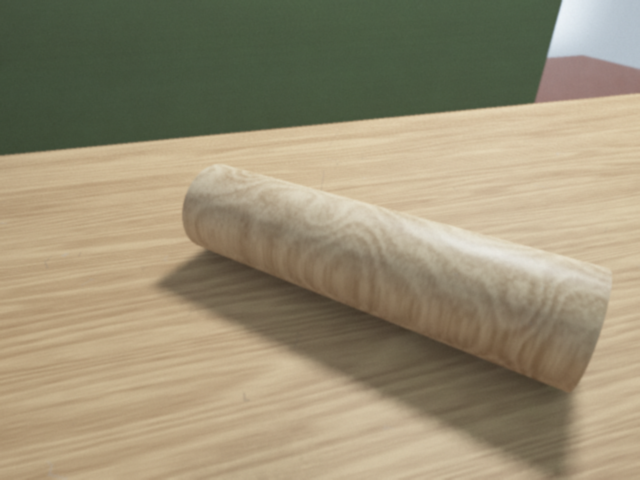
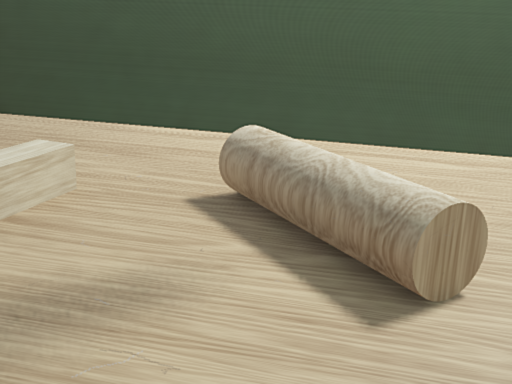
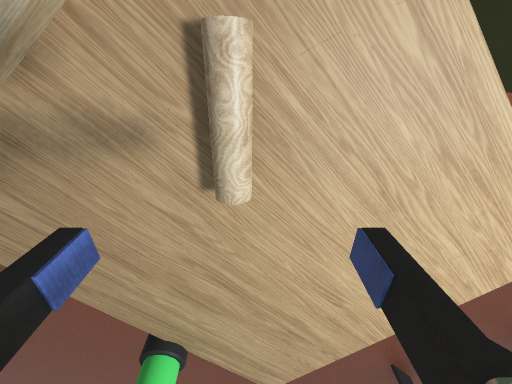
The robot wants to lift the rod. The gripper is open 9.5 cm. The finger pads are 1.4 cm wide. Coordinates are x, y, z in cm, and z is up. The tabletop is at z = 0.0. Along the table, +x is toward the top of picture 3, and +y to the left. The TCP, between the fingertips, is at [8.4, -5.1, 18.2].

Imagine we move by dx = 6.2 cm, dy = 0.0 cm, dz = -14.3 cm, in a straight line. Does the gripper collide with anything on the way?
No.
